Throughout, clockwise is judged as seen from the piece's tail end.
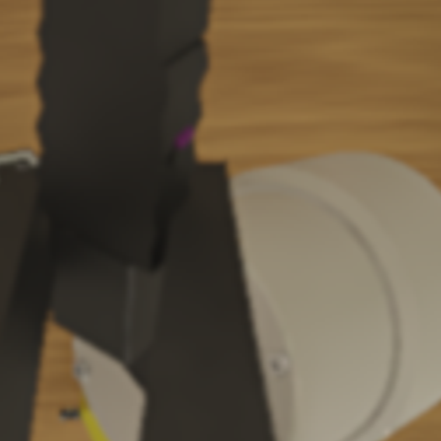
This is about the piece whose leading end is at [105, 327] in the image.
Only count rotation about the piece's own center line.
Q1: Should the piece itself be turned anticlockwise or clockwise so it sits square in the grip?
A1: Anticlockwise
